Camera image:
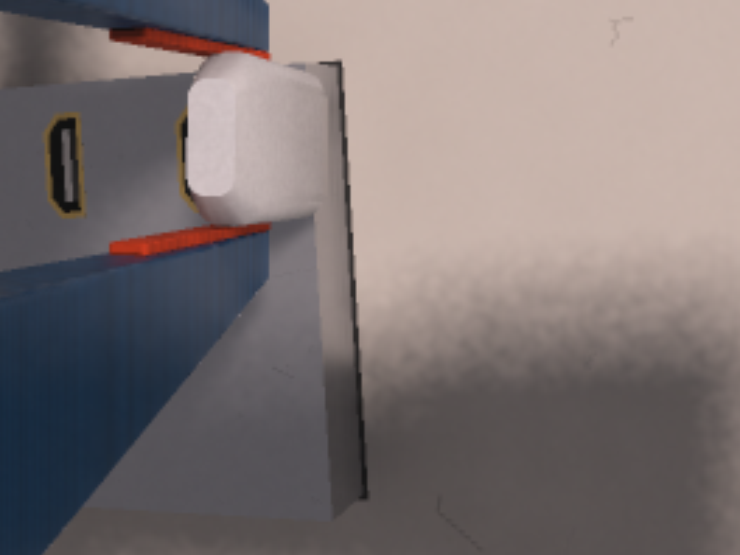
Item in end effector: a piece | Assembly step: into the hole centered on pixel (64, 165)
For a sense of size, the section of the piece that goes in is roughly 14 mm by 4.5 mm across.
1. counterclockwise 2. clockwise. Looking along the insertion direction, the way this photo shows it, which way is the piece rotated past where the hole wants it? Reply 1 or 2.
2
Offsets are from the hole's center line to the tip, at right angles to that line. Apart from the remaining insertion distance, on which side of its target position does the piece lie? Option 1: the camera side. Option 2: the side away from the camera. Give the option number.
1
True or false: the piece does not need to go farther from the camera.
False
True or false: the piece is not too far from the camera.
True
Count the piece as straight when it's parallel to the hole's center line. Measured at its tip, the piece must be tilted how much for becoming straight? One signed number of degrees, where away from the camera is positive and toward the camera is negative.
-7°
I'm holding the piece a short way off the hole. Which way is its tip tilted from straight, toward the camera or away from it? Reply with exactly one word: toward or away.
away
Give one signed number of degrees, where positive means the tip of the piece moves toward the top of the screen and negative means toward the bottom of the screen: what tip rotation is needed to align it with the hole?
2
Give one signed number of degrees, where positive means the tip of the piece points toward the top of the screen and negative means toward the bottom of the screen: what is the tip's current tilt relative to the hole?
-2
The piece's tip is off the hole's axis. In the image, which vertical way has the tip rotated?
Down
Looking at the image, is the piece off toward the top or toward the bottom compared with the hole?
It's off toward the top of the image.
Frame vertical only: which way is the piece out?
Toward the top
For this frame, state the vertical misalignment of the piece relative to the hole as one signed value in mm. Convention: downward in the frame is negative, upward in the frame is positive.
+0.7 mm
